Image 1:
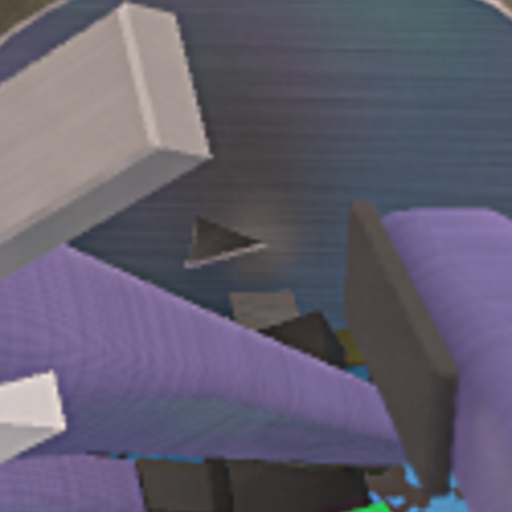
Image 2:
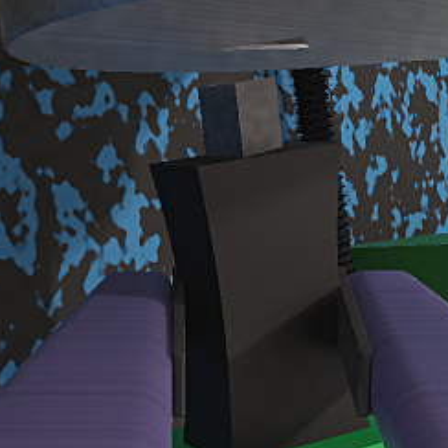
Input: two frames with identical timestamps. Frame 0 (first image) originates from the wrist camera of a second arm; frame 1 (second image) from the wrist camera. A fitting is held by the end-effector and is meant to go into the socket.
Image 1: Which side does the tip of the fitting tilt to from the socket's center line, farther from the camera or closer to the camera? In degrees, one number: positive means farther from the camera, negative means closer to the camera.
-3
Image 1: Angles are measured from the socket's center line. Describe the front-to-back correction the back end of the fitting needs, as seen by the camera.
Leaning toward the camera
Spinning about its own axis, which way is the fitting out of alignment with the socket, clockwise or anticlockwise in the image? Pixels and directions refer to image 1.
It's out anticlockwise.
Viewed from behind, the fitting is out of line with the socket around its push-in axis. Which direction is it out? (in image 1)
Counterclockwise
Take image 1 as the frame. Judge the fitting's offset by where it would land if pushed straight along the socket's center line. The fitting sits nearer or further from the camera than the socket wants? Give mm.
Further, 8.7 mm.
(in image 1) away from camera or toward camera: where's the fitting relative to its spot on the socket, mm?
away from camera, 8.7 mm
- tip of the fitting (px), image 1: x=257, y=302
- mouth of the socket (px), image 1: x=217, y=244
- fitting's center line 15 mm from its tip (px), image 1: x=283, y=417
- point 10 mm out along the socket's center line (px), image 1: x=224, y=319
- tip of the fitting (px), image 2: x=235, y=82
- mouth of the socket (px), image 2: x=274, y=45
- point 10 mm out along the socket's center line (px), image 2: x=283, y=164
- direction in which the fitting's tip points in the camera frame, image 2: [-0.12, -0.98, -0.15]
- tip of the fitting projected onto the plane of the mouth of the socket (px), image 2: x=234, y=58
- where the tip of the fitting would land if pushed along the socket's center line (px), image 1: x=255, y=286
